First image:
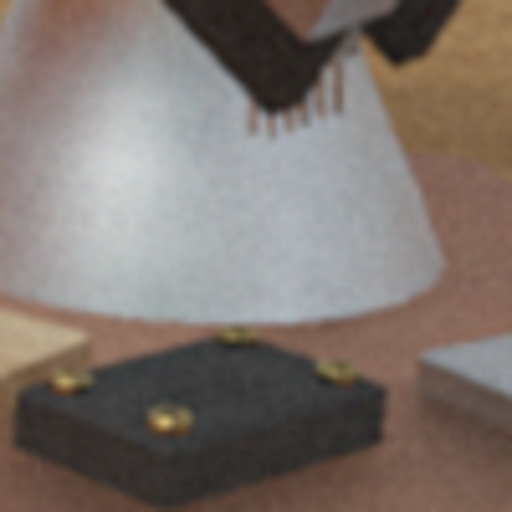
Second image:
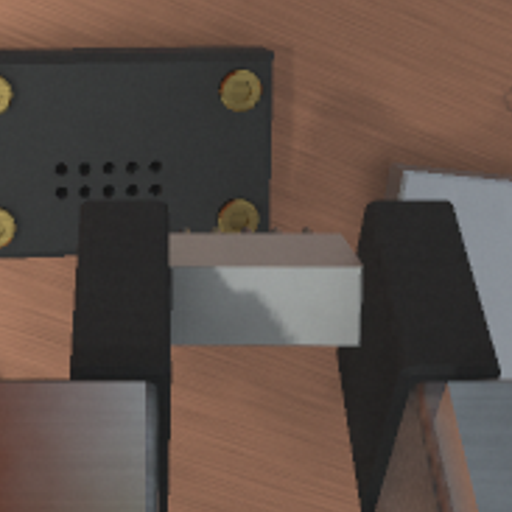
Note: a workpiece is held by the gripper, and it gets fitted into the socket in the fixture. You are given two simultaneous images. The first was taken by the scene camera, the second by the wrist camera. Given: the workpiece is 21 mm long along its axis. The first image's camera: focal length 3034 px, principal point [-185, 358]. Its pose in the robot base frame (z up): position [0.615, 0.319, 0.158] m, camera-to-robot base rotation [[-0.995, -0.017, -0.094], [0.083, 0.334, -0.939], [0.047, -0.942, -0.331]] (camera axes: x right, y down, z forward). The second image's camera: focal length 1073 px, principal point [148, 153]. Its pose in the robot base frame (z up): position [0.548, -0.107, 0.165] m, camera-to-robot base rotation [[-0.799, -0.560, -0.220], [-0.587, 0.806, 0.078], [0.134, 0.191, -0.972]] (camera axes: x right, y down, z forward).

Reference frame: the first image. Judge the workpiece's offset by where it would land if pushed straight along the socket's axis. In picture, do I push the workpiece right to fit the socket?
No

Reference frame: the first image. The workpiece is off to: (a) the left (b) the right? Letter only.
b

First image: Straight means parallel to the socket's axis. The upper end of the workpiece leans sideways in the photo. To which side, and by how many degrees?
Left, 5°

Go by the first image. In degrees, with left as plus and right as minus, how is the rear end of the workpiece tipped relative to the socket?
+5°

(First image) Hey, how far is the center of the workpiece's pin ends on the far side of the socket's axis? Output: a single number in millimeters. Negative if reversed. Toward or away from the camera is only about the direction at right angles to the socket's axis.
+9

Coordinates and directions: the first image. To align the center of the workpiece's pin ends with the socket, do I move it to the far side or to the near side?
Near side
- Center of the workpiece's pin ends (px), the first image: [295, 123]
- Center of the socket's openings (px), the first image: [216, 391]
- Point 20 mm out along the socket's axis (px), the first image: [229, 259]
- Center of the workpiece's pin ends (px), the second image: [245, 247]
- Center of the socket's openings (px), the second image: [108, 180]
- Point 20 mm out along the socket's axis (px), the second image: [124, 213]
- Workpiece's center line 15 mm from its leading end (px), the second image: [258, 287]
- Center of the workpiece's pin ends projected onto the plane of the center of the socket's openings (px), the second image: [188, 176]
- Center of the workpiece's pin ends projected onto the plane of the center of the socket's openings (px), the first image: [269, 375]
